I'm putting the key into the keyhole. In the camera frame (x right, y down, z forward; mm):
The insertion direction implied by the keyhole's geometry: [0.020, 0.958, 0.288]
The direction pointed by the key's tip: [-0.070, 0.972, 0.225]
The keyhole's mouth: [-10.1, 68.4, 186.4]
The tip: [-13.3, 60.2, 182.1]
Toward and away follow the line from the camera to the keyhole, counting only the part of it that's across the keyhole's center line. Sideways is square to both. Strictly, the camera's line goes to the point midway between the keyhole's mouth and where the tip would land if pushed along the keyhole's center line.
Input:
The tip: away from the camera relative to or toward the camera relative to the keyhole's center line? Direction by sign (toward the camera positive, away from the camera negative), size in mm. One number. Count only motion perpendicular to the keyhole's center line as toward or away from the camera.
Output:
1.5
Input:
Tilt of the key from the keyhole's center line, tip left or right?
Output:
Left
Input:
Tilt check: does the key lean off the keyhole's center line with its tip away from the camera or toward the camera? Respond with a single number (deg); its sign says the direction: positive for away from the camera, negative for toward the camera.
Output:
-3.2
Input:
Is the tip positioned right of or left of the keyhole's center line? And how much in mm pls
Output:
Left, 3.2 mm
